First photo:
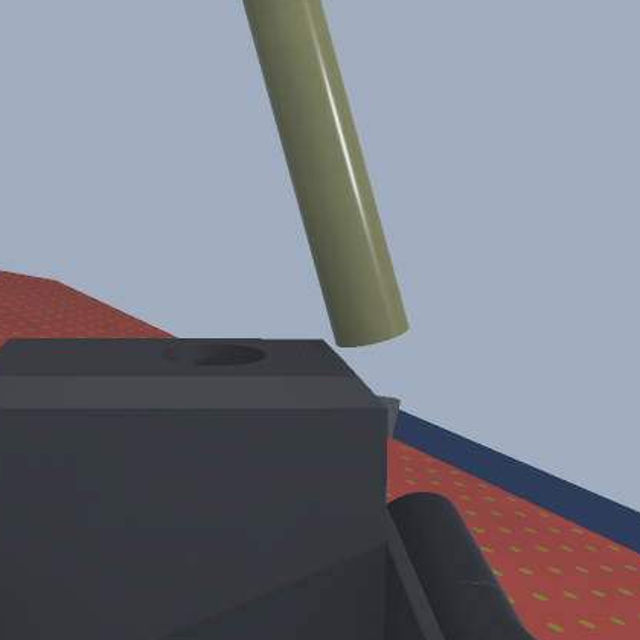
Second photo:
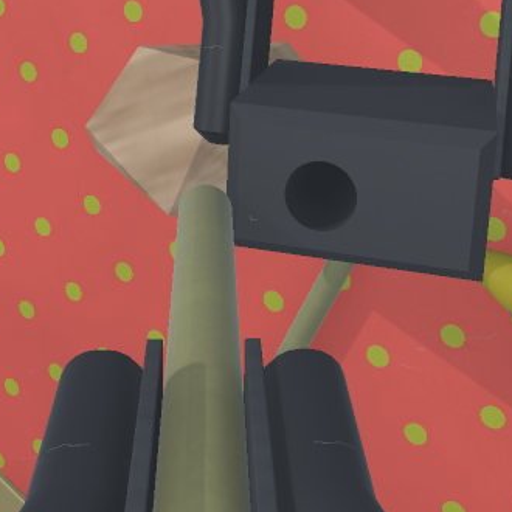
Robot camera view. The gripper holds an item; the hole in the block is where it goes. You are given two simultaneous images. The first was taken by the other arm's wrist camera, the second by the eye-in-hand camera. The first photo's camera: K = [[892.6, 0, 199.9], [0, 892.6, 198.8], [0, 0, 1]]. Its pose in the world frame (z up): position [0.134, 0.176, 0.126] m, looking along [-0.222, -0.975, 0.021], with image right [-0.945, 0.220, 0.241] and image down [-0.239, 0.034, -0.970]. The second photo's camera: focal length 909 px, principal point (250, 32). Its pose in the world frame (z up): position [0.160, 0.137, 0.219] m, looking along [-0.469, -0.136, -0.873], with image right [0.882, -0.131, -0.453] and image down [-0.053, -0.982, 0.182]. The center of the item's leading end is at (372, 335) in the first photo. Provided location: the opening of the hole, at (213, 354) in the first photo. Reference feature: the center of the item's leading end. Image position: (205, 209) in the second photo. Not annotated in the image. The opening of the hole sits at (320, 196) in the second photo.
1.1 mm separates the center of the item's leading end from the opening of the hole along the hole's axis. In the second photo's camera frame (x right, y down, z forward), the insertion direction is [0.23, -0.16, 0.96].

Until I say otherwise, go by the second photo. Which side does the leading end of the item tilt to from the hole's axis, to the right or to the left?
left

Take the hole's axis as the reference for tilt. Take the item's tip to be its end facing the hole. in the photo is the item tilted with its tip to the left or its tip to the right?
left

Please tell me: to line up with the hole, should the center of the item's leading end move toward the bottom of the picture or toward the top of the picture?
up

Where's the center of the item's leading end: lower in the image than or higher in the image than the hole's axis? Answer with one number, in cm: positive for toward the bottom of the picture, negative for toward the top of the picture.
0.3

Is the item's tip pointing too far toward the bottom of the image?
No

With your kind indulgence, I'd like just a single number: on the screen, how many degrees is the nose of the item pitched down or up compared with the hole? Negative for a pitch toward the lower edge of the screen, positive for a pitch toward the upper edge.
+1.5°

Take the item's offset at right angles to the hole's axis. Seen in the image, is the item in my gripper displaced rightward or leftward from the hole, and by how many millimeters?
Leftward, 15 mm

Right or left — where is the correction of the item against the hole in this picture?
Right
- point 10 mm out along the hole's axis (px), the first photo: (214, 243)
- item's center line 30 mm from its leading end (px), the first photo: (288, 27)
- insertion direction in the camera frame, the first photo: [-0.01, 1.00, 0.03]
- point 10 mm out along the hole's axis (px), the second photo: (307, 224)
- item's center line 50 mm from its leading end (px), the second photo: (202, 451)
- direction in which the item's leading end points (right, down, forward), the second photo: [-0.04, -0.19, 0.98]
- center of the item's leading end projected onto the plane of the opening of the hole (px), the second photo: (207, 207)
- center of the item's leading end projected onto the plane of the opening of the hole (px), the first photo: (372, 346)
